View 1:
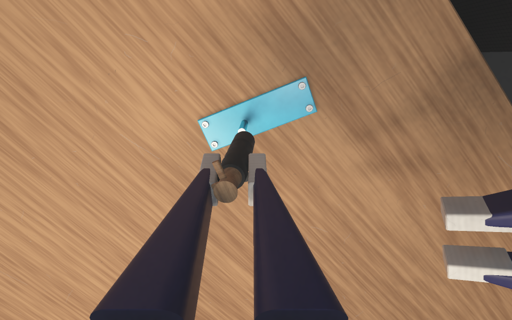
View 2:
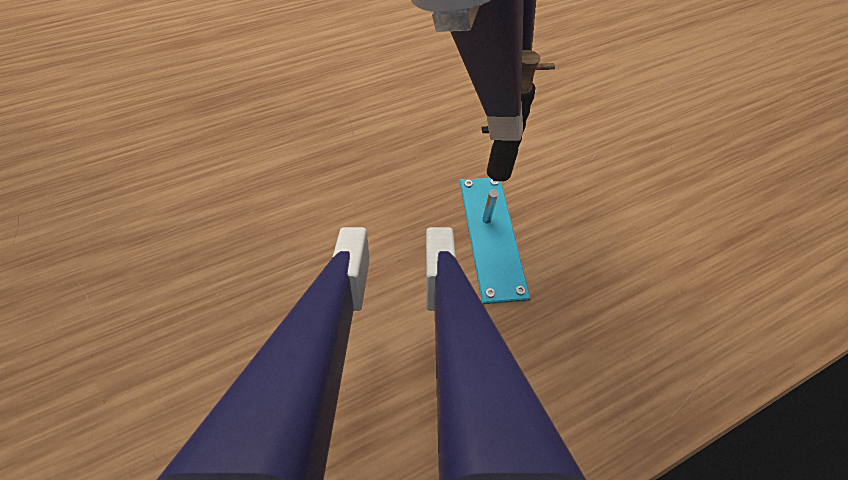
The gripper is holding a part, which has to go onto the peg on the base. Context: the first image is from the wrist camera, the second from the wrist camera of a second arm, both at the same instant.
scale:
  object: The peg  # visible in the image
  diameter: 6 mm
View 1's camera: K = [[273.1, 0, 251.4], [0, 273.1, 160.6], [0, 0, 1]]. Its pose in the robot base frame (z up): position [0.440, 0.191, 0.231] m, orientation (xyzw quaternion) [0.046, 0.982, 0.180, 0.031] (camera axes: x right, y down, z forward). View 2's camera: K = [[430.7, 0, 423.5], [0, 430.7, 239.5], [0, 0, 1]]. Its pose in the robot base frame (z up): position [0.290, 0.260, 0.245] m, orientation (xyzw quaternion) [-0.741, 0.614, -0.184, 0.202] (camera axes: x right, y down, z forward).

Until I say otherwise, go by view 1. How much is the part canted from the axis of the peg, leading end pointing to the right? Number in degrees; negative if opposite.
+2.0
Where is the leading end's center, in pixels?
(244, 141)
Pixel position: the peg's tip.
(241, 132)
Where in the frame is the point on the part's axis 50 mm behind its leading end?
(233, 170)
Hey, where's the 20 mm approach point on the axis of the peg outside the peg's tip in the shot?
(239, 139)
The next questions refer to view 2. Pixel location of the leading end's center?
(498, 172)
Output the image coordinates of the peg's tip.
(493, 193)
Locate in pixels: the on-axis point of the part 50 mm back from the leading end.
(517, 100)
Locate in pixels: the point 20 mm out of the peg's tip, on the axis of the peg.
(499, 172)
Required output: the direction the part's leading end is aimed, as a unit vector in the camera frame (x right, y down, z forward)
[-0.03, 0.56, 0.83]
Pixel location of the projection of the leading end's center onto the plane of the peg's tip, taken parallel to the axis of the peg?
(492, 197)
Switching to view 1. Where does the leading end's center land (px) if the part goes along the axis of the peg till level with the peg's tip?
(246, 132)
